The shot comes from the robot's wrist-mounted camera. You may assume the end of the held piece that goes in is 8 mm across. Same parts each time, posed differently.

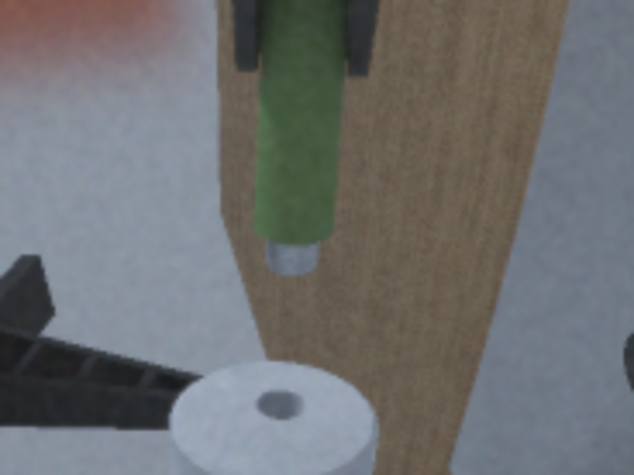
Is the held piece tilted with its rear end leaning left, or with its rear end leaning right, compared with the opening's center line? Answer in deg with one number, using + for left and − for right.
0
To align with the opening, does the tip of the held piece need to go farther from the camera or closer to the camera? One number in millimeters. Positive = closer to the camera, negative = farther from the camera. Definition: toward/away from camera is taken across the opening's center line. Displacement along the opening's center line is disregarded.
0
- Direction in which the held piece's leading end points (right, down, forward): [0.00, 0.94, 0.35]
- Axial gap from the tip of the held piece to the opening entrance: 27 mm

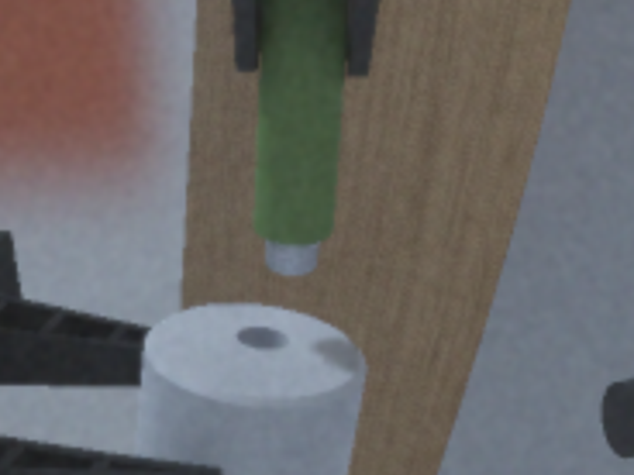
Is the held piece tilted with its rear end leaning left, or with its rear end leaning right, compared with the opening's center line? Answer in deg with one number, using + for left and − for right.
3
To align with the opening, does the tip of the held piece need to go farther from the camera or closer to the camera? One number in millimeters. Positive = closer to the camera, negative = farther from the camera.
2
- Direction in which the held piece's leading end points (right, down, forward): [0.00, 0.94, 0.35]
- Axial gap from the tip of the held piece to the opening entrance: 12 mm

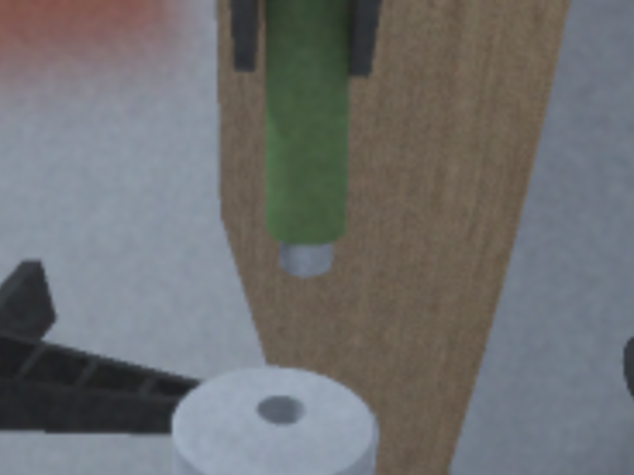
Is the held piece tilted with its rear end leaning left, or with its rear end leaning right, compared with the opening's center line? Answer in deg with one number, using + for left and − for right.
3
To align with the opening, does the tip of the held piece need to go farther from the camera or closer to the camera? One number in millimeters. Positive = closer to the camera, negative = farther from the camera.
-1
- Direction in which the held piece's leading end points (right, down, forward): [0.04, 0.94, 0.33]
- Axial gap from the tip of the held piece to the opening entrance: 29 mm

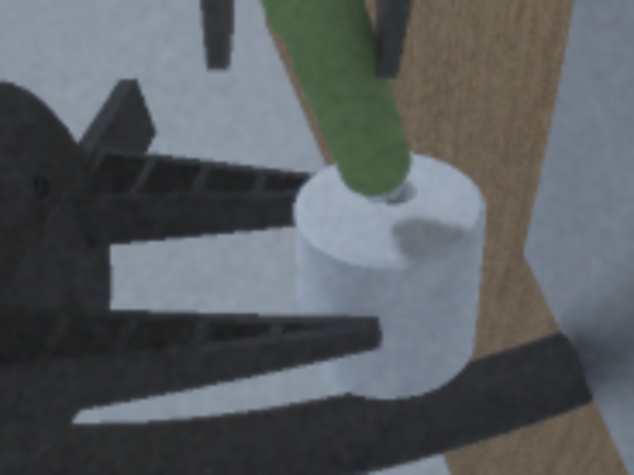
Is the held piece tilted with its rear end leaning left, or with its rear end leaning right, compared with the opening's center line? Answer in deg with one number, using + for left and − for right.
10
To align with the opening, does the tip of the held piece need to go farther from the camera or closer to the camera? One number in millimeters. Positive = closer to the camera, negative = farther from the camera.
-9
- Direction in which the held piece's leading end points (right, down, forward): [0.34, 0.55, 0.76]
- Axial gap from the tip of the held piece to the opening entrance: 8 mm

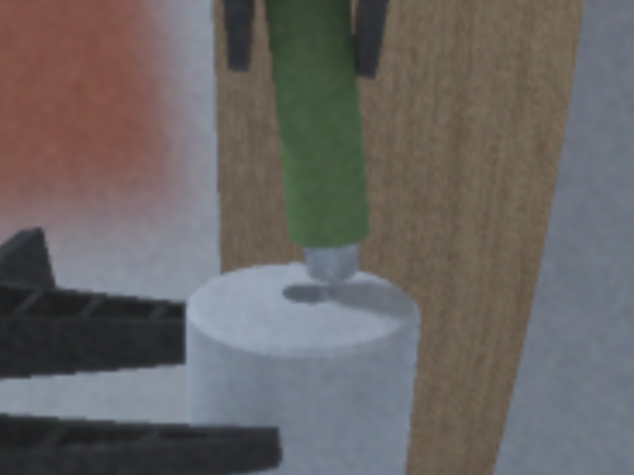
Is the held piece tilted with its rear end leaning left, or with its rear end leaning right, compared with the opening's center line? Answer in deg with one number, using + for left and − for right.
7
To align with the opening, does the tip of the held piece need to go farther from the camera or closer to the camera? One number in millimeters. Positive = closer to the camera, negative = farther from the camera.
2
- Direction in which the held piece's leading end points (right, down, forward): [0.13, 0.96, 0.23]
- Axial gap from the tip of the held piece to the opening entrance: 3 mm

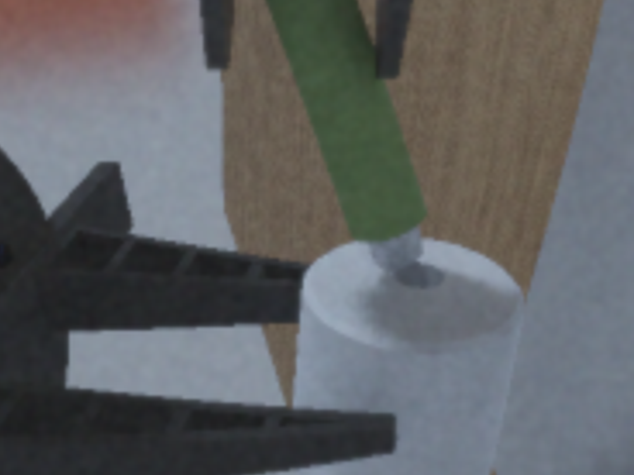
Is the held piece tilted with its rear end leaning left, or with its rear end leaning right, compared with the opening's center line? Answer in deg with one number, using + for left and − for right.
22
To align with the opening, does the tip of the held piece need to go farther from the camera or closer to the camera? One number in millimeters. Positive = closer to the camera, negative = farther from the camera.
-1
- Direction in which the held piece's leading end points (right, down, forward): [0.36, 0.89, 0.26]
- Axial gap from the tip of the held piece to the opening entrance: 4 mm

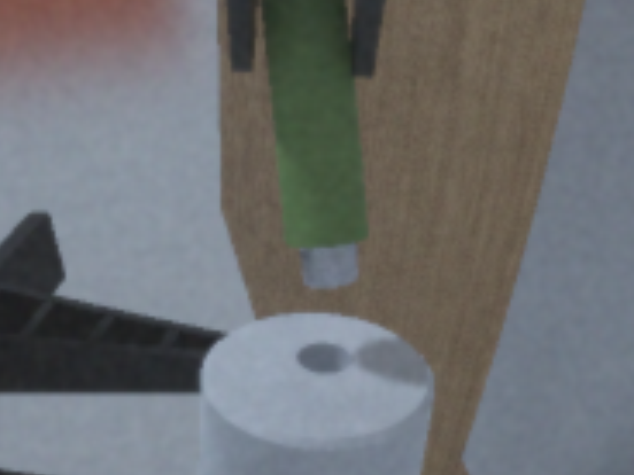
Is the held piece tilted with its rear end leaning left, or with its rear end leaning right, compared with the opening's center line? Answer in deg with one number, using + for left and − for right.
10
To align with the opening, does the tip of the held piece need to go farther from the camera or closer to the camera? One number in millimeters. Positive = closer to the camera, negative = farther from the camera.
3
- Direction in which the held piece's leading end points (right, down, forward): [0.11, 0.99, 0.06]
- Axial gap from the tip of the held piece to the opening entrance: 12 mm

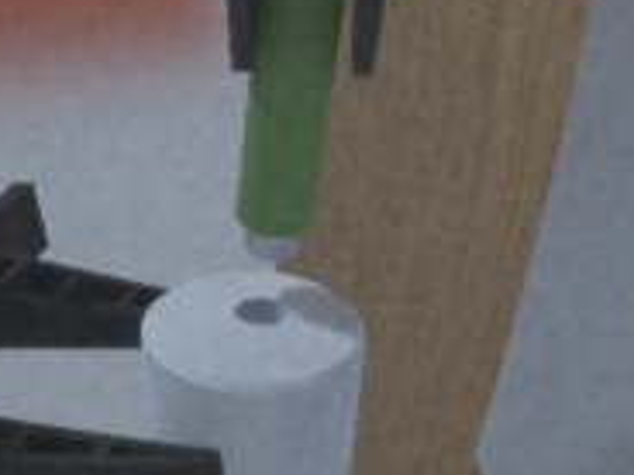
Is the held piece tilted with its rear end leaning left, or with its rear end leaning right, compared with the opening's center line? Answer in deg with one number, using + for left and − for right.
-4
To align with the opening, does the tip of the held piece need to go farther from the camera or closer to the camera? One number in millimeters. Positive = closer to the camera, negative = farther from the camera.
7
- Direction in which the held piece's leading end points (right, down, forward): [-0.05, 0.88, 0.48]
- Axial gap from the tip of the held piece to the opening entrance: 8 mm
